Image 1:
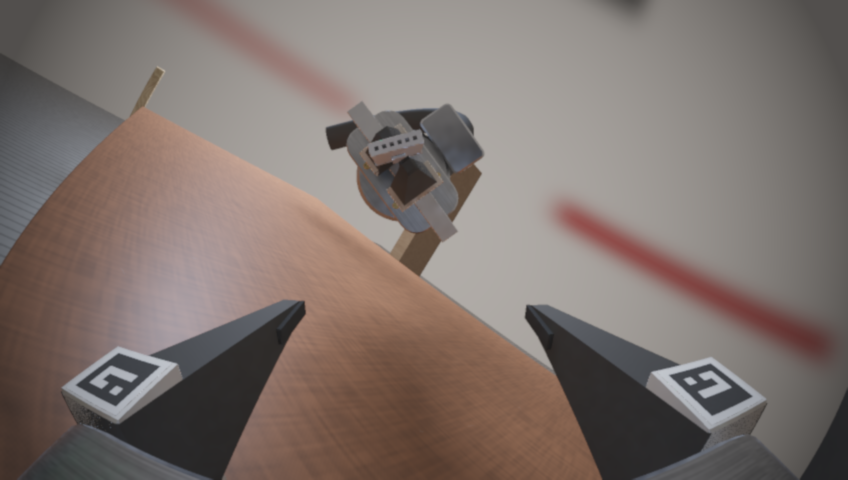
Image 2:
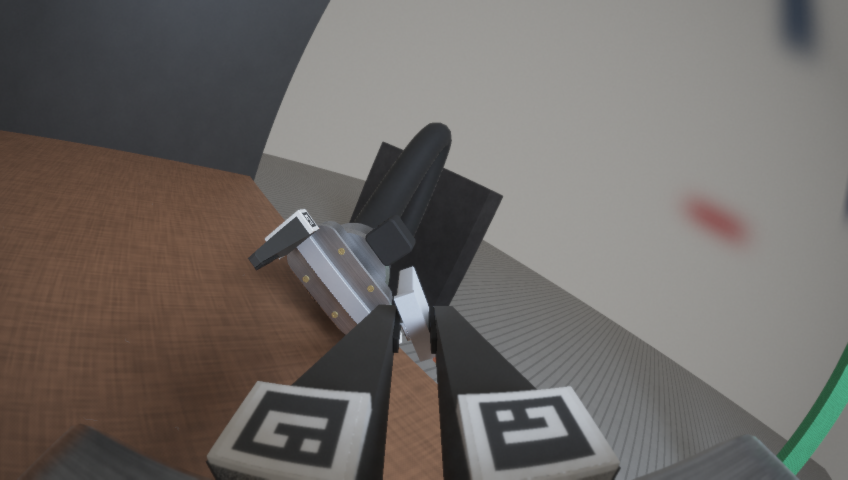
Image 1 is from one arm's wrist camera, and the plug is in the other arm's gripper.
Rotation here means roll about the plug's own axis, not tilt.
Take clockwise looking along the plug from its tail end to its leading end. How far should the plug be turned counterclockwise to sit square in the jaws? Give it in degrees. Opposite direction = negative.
-21
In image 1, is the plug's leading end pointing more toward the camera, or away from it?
Toward
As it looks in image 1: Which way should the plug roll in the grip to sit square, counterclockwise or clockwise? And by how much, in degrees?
Counterclockwise, 21°
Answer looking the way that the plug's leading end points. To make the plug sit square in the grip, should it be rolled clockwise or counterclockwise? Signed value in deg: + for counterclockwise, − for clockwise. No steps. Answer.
-21
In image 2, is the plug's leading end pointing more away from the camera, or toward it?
Away
